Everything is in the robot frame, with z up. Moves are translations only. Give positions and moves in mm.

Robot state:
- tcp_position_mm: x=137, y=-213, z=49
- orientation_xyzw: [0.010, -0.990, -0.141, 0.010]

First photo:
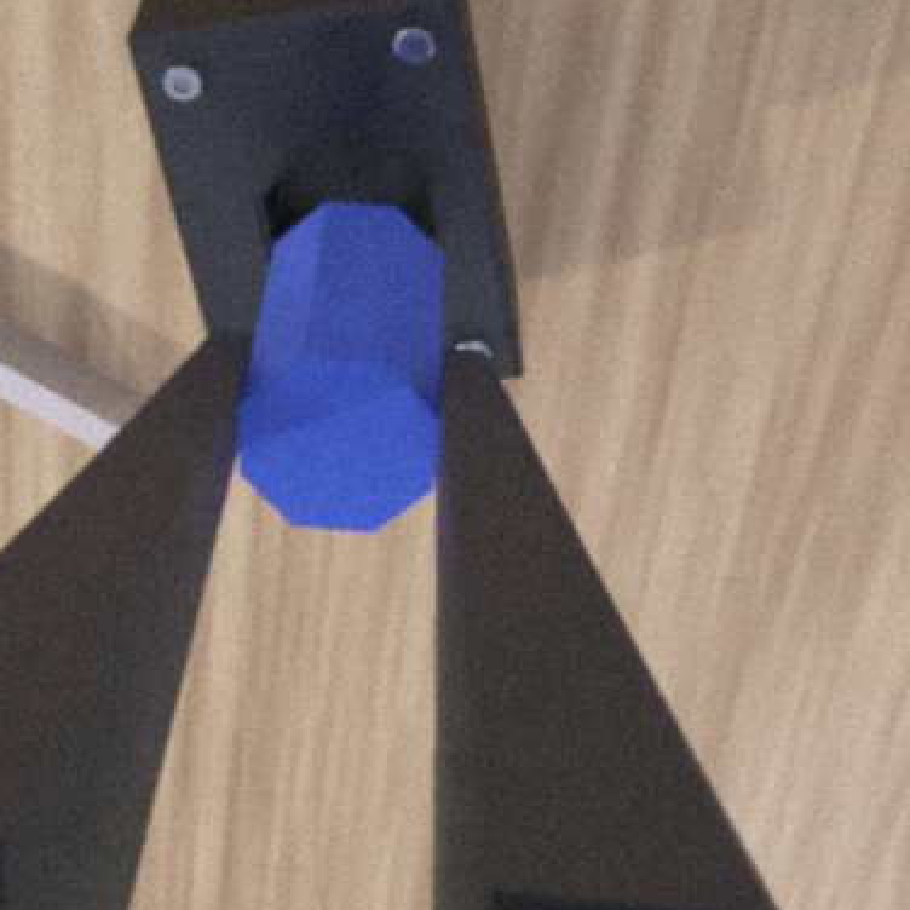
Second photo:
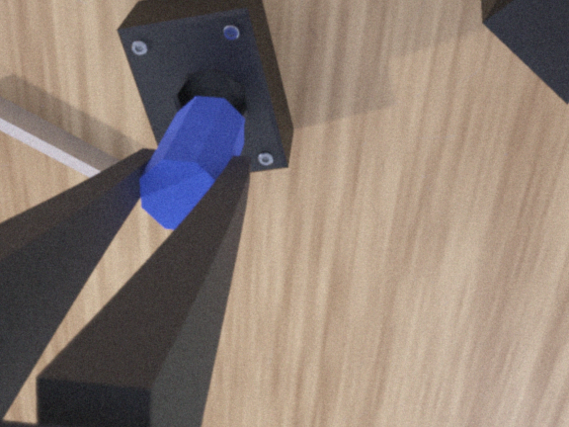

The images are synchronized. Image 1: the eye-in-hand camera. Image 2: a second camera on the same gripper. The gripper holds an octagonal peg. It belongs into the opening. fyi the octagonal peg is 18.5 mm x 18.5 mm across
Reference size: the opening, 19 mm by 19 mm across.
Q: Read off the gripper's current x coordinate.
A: 137 mm

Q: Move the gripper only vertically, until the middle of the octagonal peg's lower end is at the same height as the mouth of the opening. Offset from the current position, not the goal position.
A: x=0, y=0, z=-10

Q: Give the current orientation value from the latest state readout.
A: [0.010, -0.990, -0.141, 0.010]
